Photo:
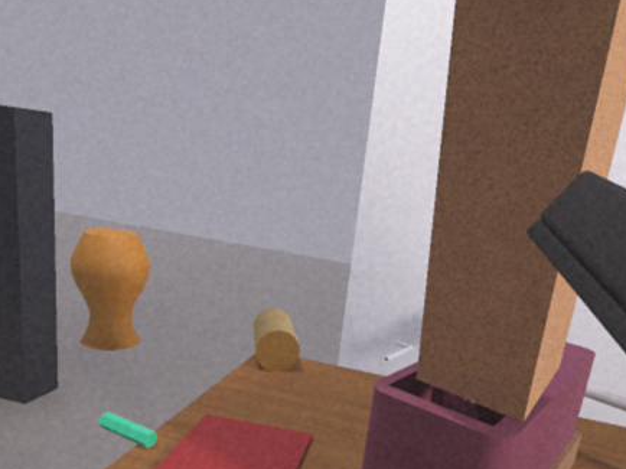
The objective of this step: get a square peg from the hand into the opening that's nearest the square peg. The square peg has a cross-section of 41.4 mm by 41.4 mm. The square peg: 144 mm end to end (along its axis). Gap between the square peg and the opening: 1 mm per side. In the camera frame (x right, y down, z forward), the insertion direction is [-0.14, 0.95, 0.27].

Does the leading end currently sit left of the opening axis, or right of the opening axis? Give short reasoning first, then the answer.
Leading end at (489, 374), opening at (462, 388)
Gap along the axis ≈ 9.1 mm
Pushed straight in, it lands at (484, 396)
Its miss has a component of 23.8 px right
Scale that way ≈ 2.61 px/mm
Offset = 23.8 / 2.61 = 9.1 mm
So: Right
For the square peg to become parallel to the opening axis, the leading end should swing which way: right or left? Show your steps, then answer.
Leading end at (489, 374)
50 mm back along its center line: (511, 254)
If it were straight, that would be at (517, 246)
The difference has a component of 4.8 px left
At about 2.94 px/mm, that's 4.8 / 2.94 = 1.6 mm
Its tail end leans asin(1.6 / 50) = 2° that way, so its leading end points right
So: Left
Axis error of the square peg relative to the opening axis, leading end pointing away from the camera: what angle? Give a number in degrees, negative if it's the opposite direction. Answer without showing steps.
14
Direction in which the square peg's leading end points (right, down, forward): [-0.04, 0.87, 0.48]
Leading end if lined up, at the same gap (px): (466, 367)
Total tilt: 14°
